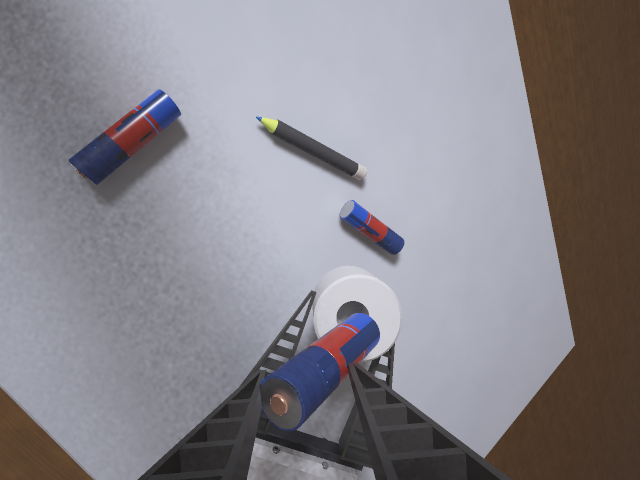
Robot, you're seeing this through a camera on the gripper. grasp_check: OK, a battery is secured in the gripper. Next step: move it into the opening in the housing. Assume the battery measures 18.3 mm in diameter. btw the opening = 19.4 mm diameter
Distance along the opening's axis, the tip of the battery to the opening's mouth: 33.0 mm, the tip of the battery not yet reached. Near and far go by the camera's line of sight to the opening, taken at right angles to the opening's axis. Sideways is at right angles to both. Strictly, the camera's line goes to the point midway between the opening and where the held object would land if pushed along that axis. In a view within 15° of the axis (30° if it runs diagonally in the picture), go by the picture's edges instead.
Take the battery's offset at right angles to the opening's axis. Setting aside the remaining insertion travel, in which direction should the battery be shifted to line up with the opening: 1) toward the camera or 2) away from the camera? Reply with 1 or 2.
2
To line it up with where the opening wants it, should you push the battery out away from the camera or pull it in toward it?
Push out
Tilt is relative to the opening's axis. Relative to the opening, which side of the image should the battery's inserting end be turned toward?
Left
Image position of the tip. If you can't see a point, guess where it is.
[362, 331]
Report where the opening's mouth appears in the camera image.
[352, 317]
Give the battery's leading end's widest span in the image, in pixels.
39 px
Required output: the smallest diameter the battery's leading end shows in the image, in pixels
32 px
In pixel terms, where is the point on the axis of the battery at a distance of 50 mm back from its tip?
[305, 380]
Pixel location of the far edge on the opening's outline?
[360, 331]
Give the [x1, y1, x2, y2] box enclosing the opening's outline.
[336, 301, 369, 333]
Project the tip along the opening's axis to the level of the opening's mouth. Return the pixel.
[352, 313]
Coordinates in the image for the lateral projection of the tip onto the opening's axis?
[362, 335]
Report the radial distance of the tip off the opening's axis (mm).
2.3 mm
